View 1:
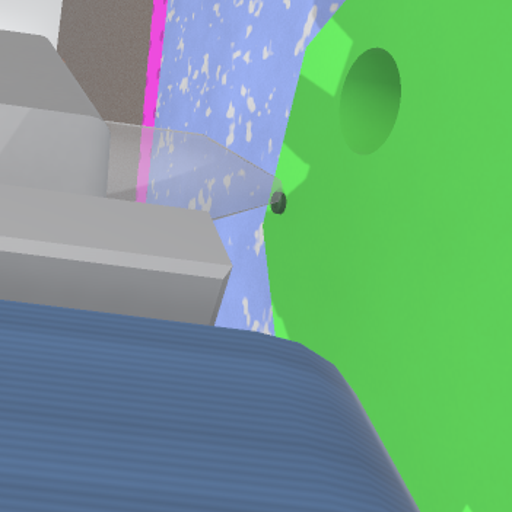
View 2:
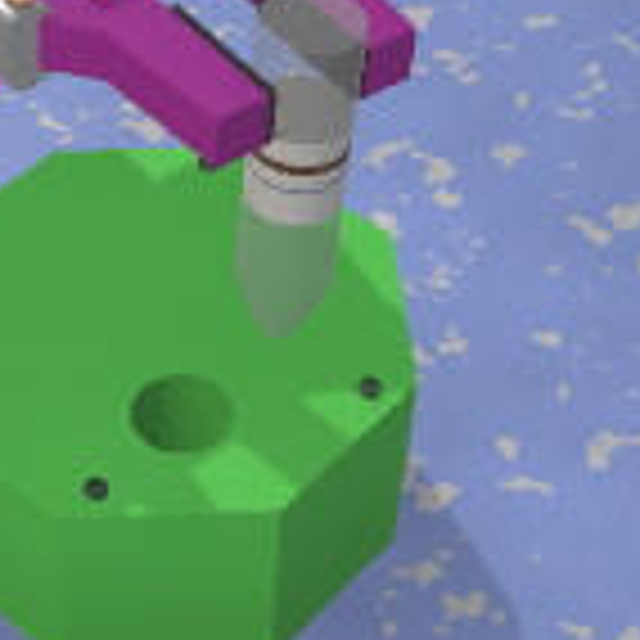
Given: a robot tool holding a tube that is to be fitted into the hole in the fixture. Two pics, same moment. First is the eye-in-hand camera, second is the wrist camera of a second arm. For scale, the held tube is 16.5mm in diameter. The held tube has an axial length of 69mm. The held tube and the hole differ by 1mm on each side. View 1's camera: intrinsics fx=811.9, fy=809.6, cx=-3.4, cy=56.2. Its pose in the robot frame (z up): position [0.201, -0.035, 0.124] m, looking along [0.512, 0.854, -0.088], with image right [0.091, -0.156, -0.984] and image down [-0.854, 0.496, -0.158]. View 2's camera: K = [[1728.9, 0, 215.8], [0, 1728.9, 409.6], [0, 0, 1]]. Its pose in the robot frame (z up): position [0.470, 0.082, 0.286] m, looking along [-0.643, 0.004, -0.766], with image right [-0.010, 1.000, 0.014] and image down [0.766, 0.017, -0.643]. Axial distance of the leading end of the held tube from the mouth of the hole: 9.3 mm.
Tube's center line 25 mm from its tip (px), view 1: (141, 172)
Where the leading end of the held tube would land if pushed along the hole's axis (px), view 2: (274, 366)
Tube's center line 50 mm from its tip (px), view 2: (301, 117)
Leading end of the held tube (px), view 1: (277, 190)
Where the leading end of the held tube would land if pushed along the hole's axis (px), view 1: (326, 197)
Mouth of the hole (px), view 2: (181, 413)
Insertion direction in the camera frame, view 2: [-0.01, 0.64, 0.77]
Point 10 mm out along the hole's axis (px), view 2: (181, 376)
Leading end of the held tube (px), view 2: (276, 332)
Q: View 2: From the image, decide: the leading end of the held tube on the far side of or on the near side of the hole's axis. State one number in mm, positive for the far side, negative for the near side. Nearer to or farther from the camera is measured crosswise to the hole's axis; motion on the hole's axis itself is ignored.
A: 12
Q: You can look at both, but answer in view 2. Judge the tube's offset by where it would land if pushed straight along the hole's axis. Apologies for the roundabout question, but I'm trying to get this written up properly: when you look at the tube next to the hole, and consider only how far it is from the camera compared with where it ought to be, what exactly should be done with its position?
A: Move it closer to the camera
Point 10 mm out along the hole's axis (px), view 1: (312, 92)
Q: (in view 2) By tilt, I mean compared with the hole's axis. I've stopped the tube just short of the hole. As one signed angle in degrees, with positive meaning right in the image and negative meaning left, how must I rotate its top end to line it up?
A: -2°
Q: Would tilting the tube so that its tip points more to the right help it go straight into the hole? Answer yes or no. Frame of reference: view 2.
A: yes
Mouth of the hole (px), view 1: (368, 101)
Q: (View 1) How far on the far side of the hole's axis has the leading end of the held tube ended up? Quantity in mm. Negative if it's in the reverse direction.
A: 9
